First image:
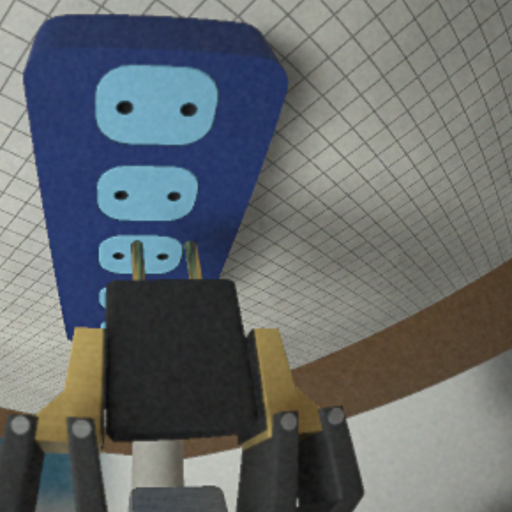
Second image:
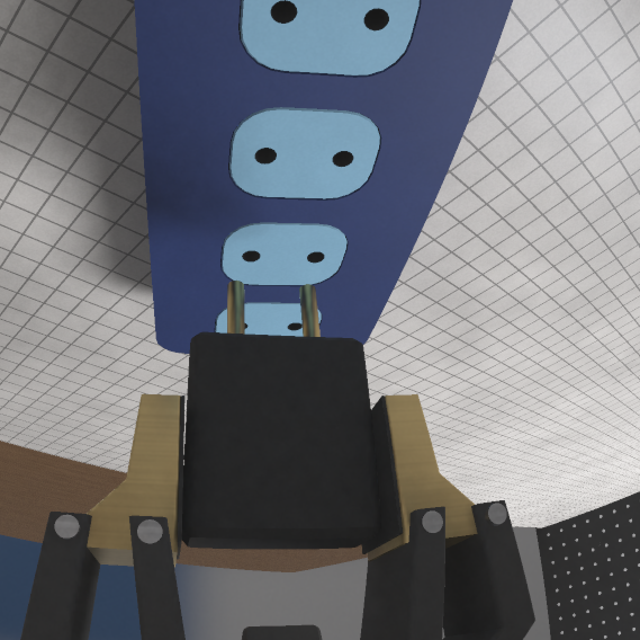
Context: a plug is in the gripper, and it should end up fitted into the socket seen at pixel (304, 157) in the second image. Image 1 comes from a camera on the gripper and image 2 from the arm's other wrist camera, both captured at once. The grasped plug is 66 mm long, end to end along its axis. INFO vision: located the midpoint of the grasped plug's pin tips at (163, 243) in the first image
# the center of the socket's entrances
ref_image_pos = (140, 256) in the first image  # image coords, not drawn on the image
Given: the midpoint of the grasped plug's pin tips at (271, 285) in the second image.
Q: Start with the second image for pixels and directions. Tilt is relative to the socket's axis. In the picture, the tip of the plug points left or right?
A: right
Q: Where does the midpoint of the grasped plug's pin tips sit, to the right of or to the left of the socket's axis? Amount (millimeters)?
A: 12.4 mm left
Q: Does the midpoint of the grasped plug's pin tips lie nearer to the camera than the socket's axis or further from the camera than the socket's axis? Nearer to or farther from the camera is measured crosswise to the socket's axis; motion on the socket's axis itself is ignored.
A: Further
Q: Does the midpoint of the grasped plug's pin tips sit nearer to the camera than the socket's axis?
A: No
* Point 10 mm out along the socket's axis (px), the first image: (141, 276)
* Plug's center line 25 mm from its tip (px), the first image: (170, 306)
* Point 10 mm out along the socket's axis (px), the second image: (310, 186)
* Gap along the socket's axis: 15.5 mm
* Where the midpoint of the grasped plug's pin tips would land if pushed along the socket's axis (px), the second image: (267, 240)
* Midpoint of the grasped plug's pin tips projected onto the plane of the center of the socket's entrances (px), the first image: (161, 209)
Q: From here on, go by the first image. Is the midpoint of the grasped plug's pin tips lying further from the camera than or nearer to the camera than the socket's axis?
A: Nearer
